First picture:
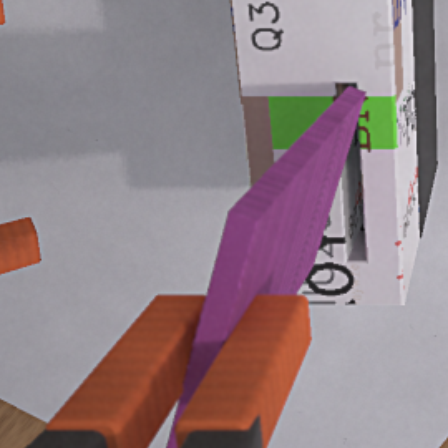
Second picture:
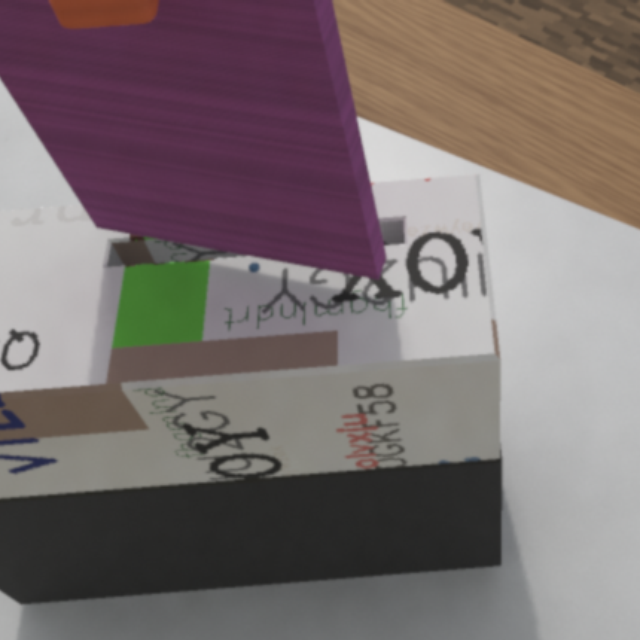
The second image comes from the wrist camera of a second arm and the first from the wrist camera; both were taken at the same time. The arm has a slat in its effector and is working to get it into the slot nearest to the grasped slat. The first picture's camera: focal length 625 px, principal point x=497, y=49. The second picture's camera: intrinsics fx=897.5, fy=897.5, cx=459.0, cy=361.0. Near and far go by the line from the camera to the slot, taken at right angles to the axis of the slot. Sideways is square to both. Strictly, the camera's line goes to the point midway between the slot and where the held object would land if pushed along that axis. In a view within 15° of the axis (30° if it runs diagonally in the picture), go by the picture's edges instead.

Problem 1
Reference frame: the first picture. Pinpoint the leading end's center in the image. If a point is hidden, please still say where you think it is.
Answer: x=331, y=178
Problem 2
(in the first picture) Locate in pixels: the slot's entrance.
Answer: x=351, y=176
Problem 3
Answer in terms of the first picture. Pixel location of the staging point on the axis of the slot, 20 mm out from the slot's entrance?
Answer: x=333, y=210
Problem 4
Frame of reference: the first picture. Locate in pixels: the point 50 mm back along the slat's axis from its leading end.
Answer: x=257, y=282
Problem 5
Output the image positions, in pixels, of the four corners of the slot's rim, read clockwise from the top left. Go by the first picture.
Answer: x=334, y=83, x=355, y=83, x=366, y=262, x=346, y=262
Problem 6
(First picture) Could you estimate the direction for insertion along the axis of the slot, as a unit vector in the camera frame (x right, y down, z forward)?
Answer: [0.00, -0.24, 0.97]
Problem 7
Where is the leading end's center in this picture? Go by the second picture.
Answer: x=238, y=243
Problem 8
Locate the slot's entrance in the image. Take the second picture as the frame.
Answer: x=256, y=241
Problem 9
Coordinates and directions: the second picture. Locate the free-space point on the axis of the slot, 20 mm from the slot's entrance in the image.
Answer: x=229, y=165
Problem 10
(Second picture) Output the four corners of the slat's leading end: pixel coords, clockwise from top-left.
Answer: x=108, y=208, x=387, y=258, x=378, y=280, x=97, y=228
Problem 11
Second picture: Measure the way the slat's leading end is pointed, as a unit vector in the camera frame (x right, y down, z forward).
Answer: [0.06, 0.50, 0.87]
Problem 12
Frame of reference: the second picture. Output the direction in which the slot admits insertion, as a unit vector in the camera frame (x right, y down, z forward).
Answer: [0.03, 0.53, 0.85]
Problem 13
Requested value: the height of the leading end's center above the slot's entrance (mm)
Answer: 5 mm
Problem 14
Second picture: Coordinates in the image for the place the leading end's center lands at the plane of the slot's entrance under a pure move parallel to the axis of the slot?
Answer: x=245, y=260
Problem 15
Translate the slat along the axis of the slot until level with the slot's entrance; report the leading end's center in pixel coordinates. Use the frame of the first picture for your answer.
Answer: x=335, y=170
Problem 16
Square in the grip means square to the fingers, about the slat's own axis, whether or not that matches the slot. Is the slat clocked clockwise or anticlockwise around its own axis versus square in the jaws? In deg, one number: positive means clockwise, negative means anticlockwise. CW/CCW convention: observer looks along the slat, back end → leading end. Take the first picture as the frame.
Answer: 19
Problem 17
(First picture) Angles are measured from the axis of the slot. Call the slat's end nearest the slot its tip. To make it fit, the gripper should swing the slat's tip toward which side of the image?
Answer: Left
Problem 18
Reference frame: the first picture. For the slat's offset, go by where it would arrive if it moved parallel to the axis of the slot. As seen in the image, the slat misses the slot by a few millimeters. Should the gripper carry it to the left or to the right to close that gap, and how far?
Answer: To the right, 5 mm
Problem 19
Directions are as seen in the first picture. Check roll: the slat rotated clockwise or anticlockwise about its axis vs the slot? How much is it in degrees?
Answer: clockwise, 19 deg
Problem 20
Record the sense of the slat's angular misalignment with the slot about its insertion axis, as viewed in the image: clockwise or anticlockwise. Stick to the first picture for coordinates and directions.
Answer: clockwise
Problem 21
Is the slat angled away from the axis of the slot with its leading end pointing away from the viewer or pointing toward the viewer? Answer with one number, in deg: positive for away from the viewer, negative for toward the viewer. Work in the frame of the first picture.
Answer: 0
